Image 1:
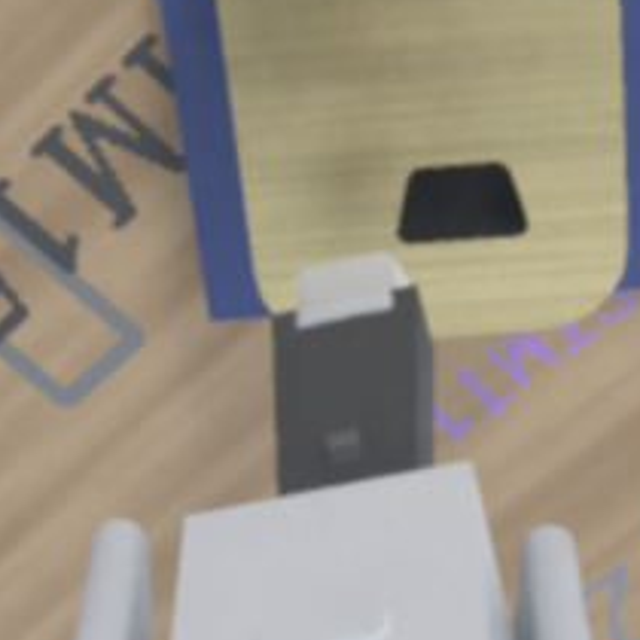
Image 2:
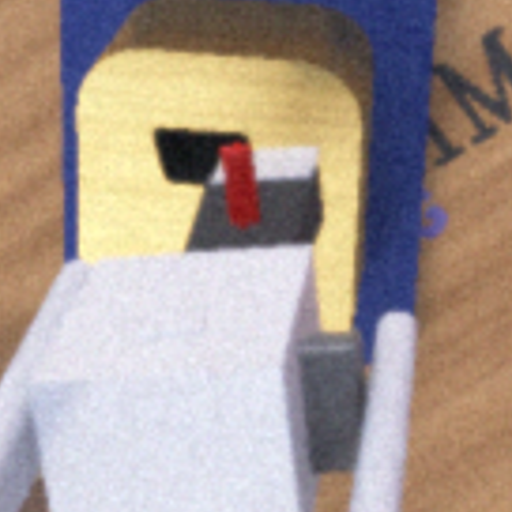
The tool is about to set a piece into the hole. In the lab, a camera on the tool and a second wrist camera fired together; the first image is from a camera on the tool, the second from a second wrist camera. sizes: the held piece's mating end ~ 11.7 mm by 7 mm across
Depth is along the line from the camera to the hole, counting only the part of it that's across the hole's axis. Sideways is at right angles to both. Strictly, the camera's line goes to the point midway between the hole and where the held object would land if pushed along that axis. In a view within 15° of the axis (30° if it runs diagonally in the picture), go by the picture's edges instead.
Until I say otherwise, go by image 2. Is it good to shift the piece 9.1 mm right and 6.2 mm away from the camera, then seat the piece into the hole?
No. That move goes the wrong way. Tilt the piece's rear end 3 deg away from the camera, pivoting on its tip. Roll it 9 deg clockwise, as seen from its rear end. Shift the piece 9.1 mm left and 6.2 mm away from the camera. Then guide it straight in.
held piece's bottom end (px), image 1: [352, 291]
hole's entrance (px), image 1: [460, 202]
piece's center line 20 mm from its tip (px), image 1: [354, 420]
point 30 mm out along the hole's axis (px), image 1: [483, 364]
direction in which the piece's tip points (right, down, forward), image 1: [0.07, -0.63, 0.78]
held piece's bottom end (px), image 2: [274, 174]
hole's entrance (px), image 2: [201, 158]
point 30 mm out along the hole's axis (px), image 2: [150, 275]
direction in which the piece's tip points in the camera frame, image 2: [-0.01, -0.29, 0.96]
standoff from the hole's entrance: 9.9 mm
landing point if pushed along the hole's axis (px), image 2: [285, 141]
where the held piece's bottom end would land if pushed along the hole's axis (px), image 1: [351, 242]
